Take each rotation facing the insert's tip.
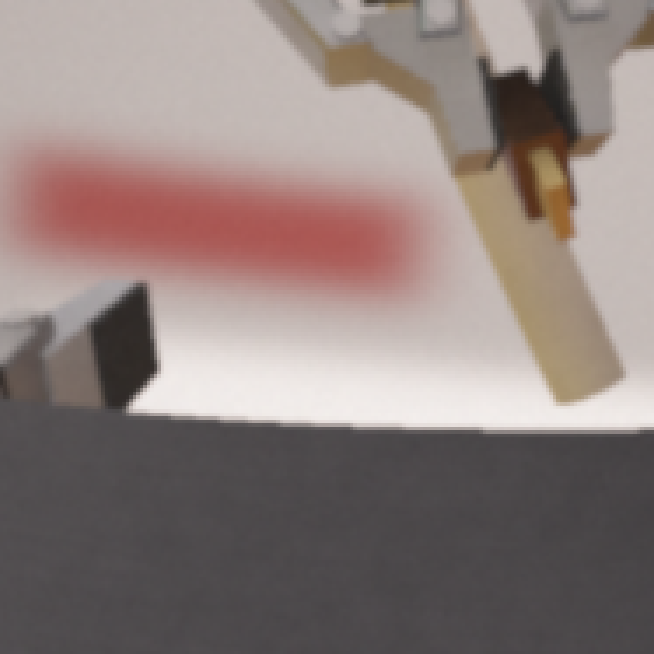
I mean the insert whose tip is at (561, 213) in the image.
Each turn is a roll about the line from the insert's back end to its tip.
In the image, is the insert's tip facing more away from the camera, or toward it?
toward
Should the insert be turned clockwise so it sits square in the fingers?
yes
